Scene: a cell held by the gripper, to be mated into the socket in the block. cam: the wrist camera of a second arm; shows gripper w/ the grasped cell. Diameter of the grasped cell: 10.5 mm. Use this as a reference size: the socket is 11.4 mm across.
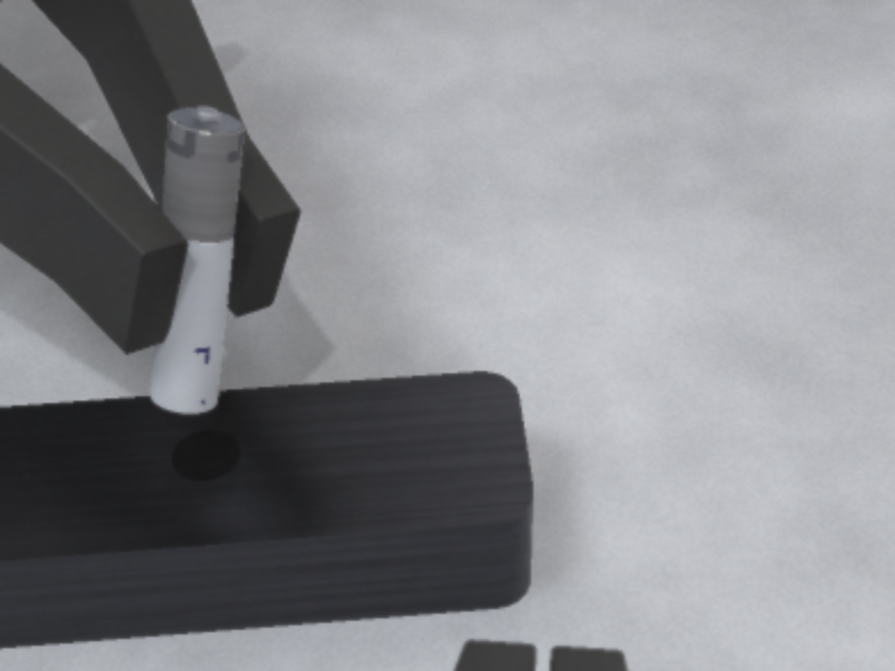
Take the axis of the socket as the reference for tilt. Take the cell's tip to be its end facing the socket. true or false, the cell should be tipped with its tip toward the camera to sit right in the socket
false
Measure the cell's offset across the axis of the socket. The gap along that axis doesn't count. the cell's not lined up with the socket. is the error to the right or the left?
to the left
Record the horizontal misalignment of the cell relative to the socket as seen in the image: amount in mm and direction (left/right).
1.0 mm left
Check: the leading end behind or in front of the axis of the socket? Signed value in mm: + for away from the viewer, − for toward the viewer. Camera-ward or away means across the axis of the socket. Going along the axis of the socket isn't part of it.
4.2
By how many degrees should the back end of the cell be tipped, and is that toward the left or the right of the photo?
18°, toward the left.
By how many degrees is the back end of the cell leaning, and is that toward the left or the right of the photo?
18°, toward the right.
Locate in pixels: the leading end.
(183, 398)
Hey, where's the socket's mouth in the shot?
(206, 454)
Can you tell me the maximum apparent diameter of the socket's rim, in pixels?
70 px
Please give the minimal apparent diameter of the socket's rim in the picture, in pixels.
50 px
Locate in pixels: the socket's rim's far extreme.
(199, 431)
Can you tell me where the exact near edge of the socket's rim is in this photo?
(213, 479)
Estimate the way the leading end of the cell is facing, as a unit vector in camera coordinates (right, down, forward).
[-0.20, 0.80, 0.57]
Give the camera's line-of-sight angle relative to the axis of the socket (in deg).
45 deg
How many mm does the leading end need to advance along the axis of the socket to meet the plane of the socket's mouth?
9.1 mm
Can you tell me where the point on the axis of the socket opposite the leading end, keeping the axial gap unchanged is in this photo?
(195, 415)
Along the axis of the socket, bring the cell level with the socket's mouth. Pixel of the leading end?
(195, 438)
